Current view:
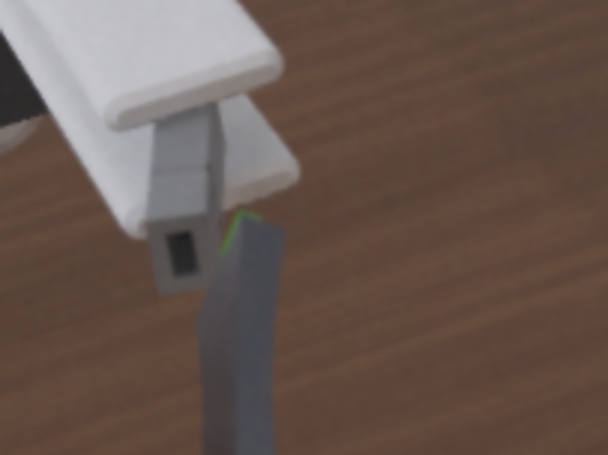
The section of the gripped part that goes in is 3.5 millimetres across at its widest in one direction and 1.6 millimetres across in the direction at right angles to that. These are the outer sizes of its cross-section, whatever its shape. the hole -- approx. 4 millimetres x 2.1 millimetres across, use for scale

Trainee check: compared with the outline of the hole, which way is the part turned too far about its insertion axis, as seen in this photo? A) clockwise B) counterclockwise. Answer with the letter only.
A
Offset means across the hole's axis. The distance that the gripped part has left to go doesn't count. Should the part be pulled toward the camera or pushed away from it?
pushed
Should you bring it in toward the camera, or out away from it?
Out away from it
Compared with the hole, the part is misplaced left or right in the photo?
Right
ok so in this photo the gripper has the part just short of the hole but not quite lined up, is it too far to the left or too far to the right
too far to the right
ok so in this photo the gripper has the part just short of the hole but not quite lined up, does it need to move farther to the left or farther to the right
farther to the left
